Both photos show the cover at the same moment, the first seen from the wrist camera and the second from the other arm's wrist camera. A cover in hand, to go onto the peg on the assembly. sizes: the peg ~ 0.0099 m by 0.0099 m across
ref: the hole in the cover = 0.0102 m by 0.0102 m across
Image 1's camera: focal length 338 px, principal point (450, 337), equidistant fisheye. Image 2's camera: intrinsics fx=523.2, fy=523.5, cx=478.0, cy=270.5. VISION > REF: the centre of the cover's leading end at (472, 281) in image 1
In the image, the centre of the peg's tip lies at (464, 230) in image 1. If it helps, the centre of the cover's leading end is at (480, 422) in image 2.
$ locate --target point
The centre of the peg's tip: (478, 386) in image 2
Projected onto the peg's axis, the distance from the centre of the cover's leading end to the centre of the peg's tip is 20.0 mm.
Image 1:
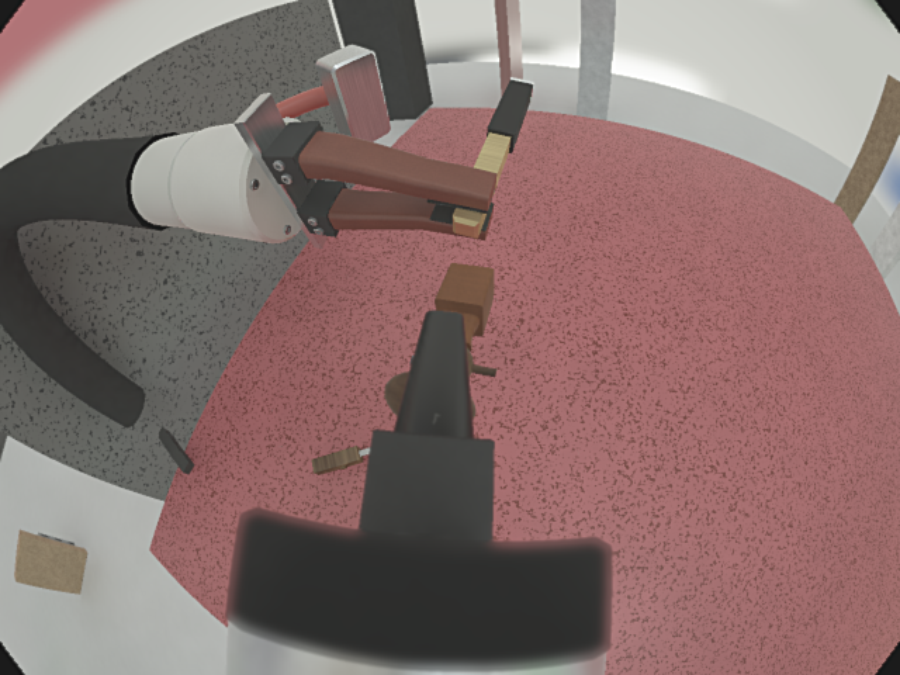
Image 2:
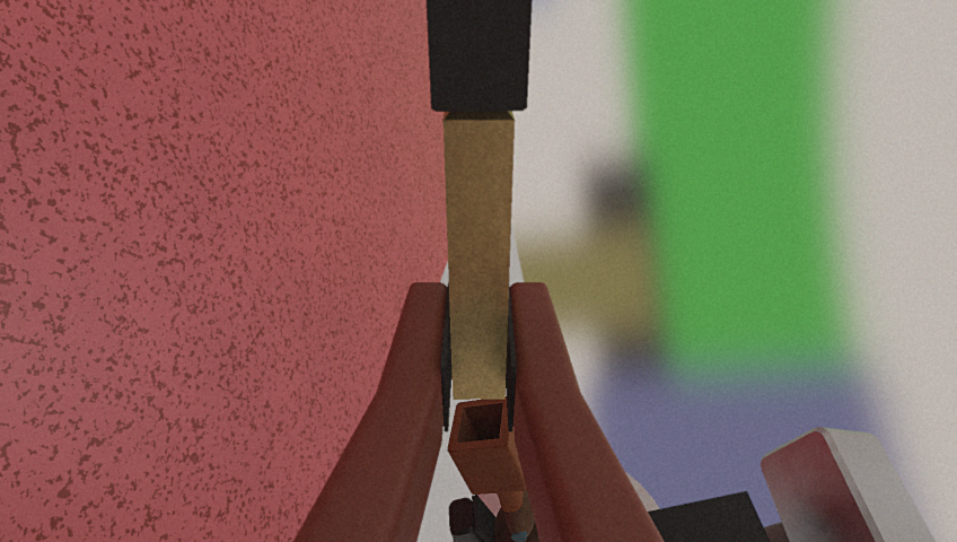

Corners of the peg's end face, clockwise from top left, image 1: (455, 221), (474, 226), (473, 237), (455, 233)
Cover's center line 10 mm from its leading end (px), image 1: (465, 302)
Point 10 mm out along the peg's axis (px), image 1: (456, 251)
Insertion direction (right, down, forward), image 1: [0.31, -0.90, 0.29]
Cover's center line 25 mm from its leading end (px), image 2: (510, 484)
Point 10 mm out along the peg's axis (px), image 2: (478, 421)
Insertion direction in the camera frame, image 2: [0.00, -0.86, -0.52]
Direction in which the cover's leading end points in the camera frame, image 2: [-0.31, -0.80, -0.52]
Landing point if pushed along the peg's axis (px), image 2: (480, 356)
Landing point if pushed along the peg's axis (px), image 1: (488, 235)
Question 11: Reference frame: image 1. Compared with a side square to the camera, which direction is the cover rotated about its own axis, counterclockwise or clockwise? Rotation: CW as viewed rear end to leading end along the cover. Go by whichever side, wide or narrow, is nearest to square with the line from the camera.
Counterclockwise
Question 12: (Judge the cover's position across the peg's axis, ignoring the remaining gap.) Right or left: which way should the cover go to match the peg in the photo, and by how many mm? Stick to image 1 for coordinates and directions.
Left, 8.8 mm
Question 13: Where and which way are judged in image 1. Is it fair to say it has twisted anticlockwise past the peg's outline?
Yes
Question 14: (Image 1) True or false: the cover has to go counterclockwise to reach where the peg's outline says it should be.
False.
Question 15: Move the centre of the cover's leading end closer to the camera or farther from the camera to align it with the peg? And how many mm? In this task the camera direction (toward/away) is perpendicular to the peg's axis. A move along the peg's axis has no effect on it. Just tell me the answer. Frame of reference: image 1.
2.0 mm farther
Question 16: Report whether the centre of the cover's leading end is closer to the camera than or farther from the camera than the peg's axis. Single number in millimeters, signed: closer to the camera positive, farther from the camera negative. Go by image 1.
2.0
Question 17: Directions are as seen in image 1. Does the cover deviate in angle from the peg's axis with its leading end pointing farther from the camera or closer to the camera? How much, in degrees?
18.3° farther
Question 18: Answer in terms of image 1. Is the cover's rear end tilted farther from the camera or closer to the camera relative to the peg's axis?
Closer
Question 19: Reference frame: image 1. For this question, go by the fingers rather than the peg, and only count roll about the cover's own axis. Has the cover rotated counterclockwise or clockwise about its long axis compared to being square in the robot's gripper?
Counterclockwise
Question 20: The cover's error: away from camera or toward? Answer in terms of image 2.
Away from the camera.
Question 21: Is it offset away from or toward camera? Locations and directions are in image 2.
Away
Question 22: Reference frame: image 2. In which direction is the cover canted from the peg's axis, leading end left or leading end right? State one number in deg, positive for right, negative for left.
-18.2
